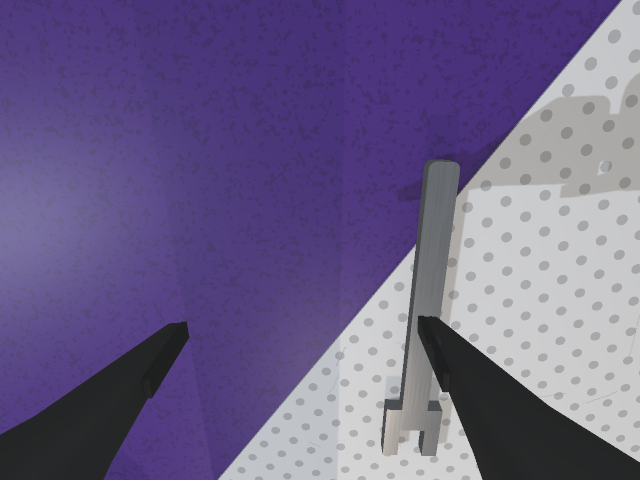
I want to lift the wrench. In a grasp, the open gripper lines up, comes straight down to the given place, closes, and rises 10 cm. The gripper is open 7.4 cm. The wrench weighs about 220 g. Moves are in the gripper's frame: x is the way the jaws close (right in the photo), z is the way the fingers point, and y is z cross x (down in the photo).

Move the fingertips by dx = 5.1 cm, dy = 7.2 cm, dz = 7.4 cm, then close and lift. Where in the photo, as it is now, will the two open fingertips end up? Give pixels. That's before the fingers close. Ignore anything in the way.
(340, 368) and (473, 365)

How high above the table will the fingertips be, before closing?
1.3 cm

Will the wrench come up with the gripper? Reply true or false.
false

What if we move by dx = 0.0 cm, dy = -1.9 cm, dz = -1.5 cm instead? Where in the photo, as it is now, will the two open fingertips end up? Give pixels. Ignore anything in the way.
(160, 298) and (432, 290)

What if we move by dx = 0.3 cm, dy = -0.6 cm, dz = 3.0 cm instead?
(219, 274) and (408, 269)

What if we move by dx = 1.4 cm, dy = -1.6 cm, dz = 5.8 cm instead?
(258, 230) and (421, 225)

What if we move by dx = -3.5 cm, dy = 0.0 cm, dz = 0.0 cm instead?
(81, 331) and (306, 326)

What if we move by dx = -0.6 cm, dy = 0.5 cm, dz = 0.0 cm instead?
(171, 343) and (396, 338)

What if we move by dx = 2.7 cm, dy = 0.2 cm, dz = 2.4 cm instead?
(279, 299) and (473, 294)

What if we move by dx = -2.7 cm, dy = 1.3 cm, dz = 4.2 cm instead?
(164, 304) and (332, 300)
